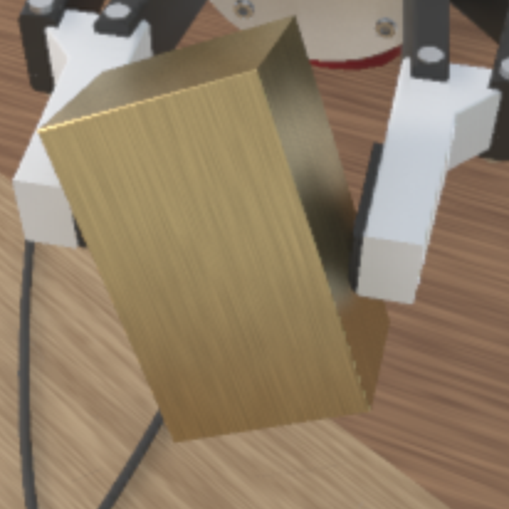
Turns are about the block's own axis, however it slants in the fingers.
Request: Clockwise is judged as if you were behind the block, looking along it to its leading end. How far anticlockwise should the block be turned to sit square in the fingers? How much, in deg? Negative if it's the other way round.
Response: 23
